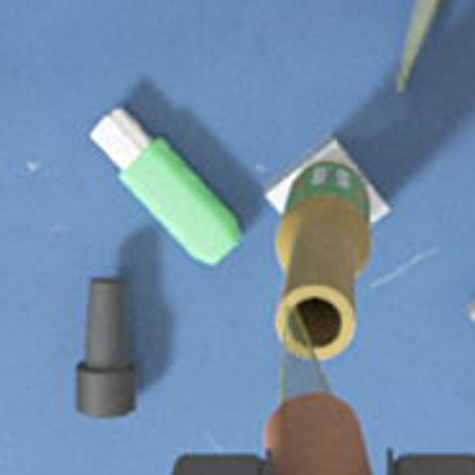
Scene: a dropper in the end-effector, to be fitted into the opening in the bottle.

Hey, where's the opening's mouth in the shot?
[315, 322]

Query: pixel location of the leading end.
[290, 310]

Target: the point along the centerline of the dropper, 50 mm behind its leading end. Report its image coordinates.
[310, 420]

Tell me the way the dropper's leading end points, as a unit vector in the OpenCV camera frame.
[-0.12, -0.43, 0.90]

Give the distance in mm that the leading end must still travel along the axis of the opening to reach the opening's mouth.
7.5 mm

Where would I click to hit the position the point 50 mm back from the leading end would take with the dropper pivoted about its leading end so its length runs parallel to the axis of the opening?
[274, 399]

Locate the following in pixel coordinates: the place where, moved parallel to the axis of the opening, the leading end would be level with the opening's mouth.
[292, 299]

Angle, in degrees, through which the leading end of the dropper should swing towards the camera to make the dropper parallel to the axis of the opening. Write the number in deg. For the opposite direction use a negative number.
-4

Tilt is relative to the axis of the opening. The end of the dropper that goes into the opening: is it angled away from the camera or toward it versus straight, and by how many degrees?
Toward the camera, 4°

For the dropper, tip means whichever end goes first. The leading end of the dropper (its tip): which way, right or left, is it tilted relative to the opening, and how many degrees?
Left, 8°

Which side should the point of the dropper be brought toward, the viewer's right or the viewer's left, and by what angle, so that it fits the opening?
The viewer's right, 8°

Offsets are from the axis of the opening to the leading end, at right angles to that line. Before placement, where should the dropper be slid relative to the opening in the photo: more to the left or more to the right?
It should be slid more to the right.

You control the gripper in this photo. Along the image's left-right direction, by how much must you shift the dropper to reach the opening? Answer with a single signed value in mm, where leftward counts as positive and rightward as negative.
-5.7 mm

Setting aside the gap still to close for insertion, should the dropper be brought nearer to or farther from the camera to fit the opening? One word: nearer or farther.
farther

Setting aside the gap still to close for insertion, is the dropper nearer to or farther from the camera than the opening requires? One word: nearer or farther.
nearer
